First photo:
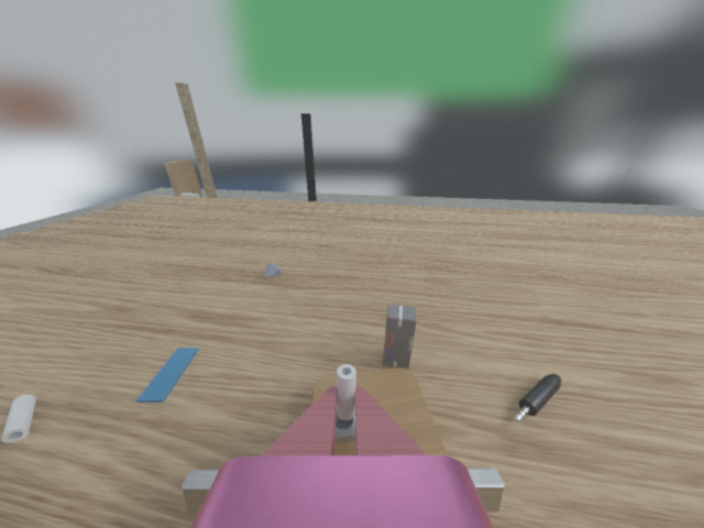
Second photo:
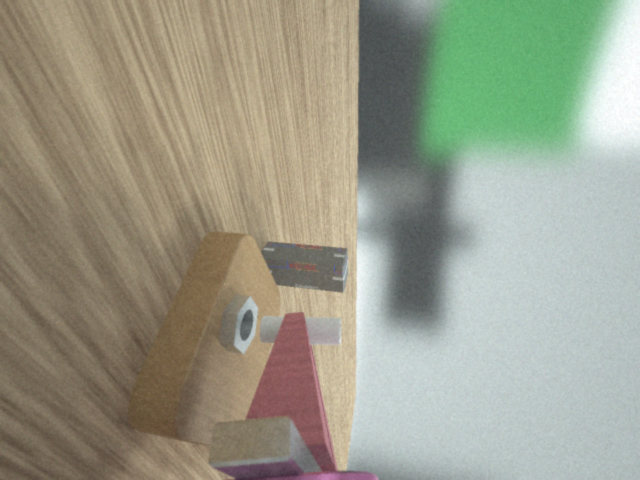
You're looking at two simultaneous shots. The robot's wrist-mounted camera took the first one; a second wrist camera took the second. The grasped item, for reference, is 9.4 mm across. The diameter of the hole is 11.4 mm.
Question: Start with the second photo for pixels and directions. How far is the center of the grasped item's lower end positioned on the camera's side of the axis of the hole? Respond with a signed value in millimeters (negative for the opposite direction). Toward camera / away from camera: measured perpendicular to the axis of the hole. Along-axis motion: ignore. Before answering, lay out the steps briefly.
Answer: The second photo: tip at (263, 329), hole at (247, 325)
The first photo: tip at (345, 412), hole at (343, 418)
Let g be the gap along the axis, d the offset away from the second photo's camera, and s the offset downward in the second photo
s ≈ 0.6 mm
In the second photo it looks 6.1 mm out along the axis: 0.93 g + 0.38 d = 6.1
In the first photo it looks 1.5 mm across the axis (right is positive): 0.93 d + 0.37 s = 1.5
Solving: g = 6.0 mm, d = 1.4 mm
Final answer: -1.4
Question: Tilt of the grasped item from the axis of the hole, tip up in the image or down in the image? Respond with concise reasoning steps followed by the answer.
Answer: Tip at (263, 329)
20 mm back along its center line: (317, 330)
If it were straight, that would be at (316, 336)
The difference has a component of 6.2 px up in the image
At about 2.91 px/mm, that's 6.2 / 2.91 = 2.1 mm
Its back end leans asin(2.1 / 20) = 6° that way, so its tip points down in the image
Final answer: down
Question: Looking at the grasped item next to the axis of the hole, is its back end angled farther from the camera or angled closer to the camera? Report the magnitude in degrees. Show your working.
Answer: Tip at (263, 329)
20 mm back along its center line: (317, 330)
If it were straight, that would be at (316, 336)
The difference has a component of 0.7 px farther from the camera
At about 0.51 px/mm, that's 0.7 / 0.51 = 1.4 mm
Its back end leans asin(1.4 / 20) = 4° that way, so its tip points closer to the camera
Final answer: 4 deg farther
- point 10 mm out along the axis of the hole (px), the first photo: (342, 407)
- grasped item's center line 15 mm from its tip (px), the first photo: (346, 391)
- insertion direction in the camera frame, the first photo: [0.00, 0.87, 0.50]
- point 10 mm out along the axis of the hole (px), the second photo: (272, 328)
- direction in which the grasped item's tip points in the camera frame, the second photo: [-0.99, 0.00, 0.10]
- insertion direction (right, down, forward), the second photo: [-0.98, -0.08, 0.20]
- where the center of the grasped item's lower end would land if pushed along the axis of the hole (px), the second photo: (248, 327)
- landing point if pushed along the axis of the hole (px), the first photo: (345, 418)
